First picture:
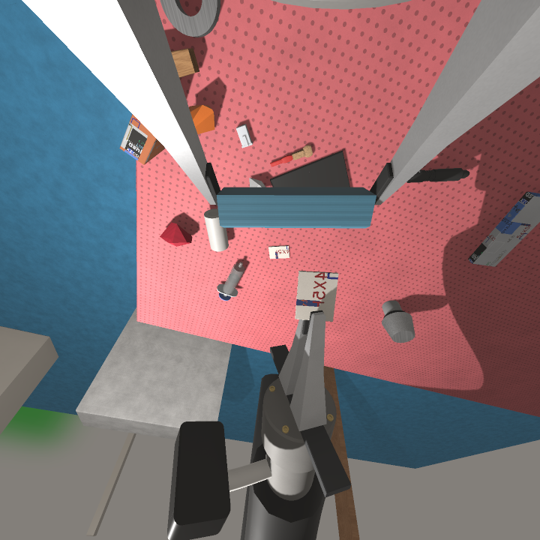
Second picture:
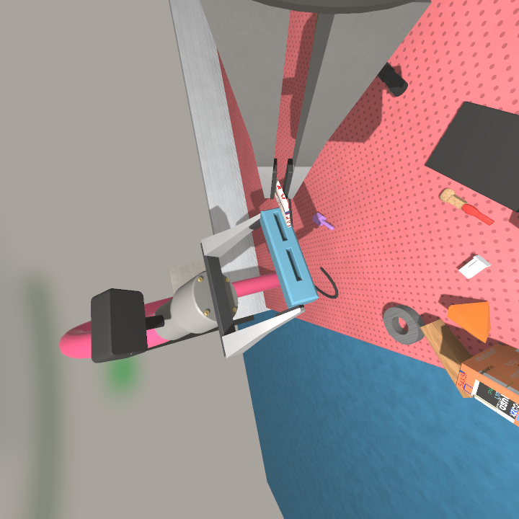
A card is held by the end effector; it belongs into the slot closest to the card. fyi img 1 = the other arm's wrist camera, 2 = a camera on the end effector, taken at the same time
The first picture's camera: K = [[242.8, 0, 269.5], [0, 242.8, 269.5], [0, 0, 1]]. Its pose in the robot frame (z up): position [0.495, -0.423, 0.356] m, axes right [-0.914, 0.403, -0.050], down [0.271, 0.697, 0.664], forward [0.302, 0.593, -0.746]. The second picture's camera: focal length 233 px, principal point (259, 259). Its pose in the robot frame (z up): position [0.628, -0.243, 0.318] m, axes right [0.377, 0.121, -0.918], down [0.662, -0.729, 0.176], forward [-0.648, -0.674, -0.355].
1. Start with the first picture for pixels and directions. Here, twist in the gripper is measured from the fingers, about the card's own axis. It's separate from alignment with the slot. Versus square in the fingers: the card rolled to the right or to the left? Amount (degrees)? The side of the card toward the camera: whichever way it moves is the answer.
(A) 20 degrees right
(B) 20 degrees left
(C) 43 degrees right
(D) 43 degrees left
B
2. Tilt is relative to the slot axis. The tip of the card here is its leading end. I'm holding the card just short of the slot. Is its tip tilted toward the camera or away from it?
Away from the camera.
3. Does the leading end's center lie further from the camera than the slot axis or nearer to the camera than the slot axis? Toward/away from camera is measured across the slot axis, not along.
Nearer
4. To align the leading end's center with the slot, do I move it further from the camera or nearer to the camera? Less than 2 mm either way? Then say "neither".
Further
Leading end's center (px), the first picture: (318, 272)
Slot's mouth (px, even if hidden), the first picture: (331, 222)
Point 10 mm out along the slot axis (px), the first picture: (329, 238)
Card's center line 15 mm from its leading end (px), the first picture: (316, 295)
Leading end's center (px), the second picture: (282, 211)
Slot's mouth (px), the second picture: (280, 225)
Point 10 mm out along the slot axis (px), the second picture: (282, 219)
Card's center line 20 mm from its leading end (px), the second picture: (279, 195)
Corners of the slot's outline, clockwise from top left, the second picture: (273, 212), (278, 211), (288, 239), (283, 240)
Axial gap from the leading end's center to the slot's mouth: 29.8 mm
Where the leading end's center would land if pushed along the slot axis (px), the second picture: (277, 232)
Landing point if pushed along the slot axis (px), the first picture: (323, 225)
